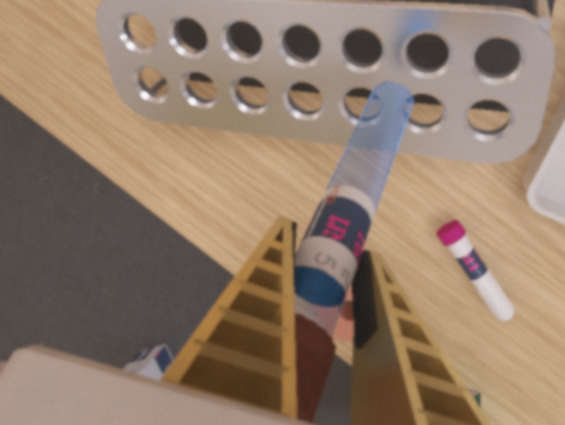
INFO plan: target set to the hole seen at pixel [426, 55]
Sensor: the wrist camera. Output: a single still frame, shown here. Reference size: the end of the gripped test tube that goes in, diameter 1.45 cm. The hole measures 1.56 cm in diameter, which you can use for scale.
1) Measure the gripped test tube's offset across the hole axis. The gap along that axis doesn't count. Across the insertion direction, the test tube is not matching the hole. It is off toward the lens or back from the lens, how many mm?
Back from the lens, 9.7 mm.
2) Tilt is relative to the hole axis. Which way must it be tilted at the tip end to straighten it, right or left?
left
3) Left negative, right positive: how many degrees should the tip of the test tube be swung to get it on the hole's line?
-2°
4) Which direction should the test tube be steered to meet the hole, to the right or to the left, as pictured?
It should be steered to the right.
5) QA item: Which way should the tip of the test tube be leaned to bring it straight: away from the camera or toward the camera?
The tip should be leaned 6° away from the camera.
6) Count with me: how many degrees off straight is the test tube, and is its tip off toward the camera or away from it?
6 degrees, toward the camera.
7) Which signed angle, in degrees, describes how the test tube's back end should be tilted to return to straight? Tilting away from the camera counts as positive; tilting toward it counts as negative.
-6°
